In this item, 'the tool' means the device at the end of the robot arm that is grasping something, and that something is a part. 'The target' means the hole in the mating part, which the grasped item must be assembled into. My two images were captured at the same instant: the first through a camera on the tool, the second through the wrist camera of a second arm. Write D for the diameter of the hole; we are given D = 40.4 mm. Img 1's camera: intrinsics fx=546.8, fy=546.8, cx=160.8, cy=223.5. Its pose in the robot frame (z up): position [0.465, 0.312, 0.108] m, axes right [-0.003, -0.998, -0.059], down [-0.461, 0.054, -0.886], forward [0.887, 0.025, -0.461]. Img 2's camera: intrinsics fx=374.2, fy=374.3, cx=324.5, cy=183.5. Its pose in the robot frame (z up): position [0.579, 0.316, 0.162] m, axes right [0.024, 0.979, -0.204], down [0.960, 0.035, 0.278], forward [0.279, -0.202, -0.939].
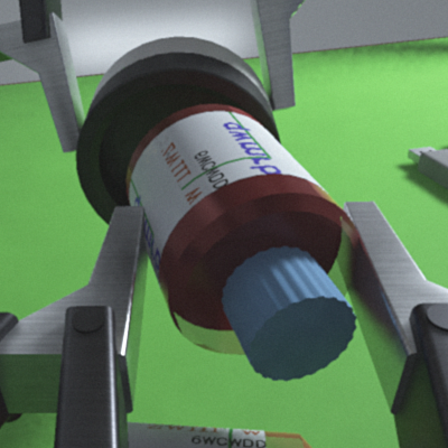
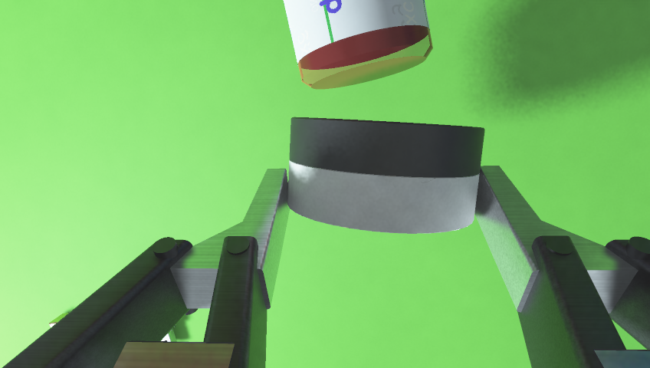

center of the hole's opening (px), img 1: (178, 169)
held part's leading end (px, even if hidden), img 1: (199, 173)
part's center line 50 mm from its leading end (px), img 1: (295, 327)
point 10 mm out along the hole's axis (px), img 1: (177, 191)
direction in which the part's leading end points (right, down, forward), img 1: [-0.23, -0.54, 0.81]
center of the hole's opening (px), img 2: (384, 122)
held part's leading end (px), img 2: (367, 74)
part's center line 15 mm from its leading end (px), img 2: (355, 15)
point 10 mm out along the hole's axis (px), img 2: (387, 85)
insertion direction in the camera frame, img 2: [-0.06, 0.99, 0.16]
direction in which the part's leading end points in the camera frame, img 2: [0.22, 0.97, 0.11]
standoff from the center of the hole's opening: 1.20 cm
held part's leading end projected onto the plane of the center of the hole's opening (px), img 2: (363, 121)
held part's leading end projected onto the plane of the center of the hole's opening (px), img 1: (198, 148)
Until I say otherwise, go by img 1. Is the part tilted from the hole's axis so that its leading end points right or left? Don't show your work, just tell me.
left
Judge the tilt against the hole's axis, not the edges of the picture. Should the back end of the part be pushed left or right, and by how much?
Left, 16°
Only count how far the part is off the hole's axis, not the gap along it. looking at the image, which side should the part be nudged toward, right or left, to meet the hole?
left
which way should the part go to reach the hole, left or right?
left
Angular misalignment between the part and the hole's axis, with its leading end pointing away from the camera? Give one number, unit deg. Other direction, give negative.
1
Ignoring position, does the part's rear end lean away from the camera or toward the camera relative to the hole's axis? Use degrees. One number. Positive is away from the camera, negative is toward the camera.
-1
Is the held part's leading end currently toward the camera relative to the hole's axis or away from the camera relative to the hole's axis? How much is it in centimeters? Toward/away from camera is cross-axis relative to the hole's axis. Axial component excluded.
toward, 0.60 cm
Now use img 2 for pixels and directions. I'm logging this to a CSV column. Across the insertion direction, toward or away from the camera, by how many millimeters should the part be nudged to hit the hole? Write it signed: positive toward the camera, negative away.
-5.4
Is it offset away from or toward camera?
Toward
